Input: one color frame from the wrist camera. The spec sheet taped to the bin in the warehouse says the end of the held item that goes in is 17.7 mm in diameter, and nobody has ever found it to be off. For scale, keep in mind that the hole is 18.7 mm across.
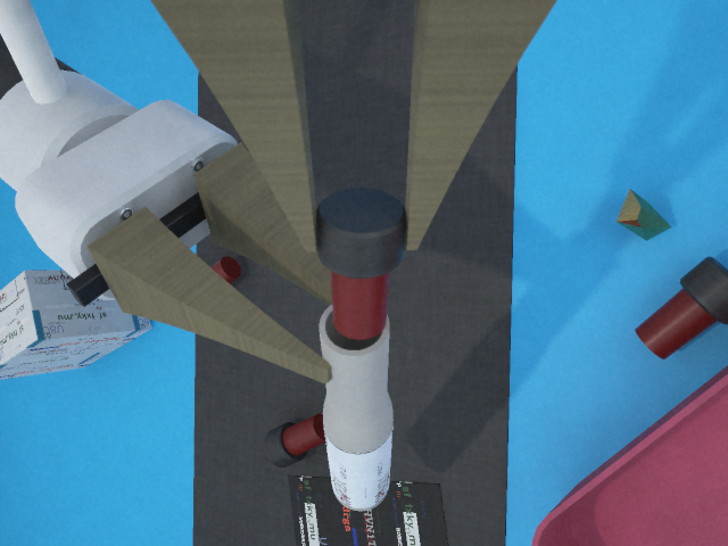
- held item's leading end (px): (359, 320)
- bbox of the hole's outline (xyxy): [325, 301, 383, 350]
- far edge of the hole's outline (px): (353, 301)
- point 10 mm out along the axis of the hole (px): (353, 307)
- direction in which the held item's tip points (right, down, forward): [-0.02, 0.78, 0.62]
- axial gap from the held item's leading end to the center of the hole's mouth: 2.5 mm
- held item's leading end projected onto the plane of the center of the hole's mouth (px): (359, 325)
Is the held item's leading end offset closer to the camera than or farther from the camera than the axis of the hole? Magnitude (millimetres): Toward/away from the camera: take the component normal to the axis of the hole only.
0.1 mm farther
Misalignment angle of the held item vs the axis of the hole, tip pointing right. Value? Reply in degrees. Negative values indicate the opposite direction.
-2
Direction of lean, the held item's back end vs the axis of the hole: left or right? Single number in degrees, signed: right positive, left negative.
+2
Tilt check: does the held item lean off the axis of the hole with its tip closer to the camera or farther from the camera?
closer
